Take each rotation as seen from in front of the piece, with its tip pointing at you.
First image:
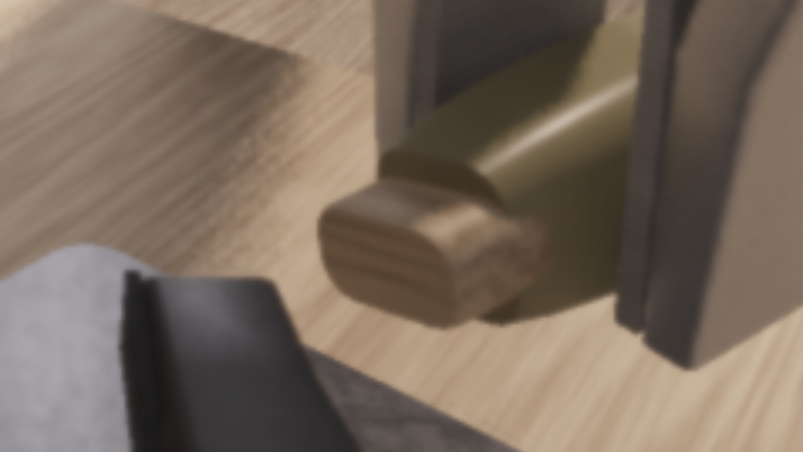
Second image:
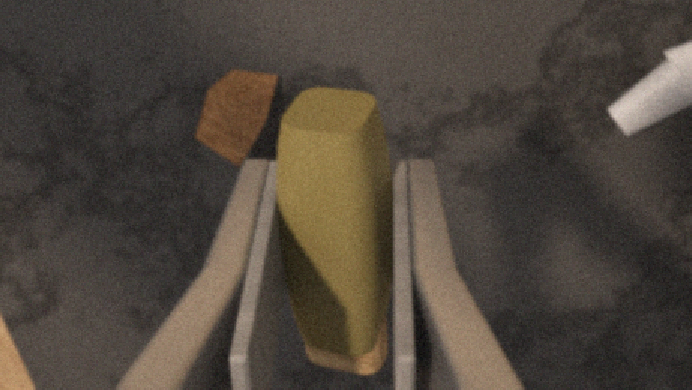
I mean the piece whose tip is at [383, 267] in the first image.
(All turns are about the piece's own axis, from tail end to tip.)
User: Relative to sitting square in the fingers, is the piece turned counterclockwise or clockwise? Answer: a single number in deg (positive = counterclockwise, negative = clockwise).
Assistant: 17

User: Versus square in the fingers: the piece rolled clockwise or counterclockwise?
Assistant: Counterclockwise
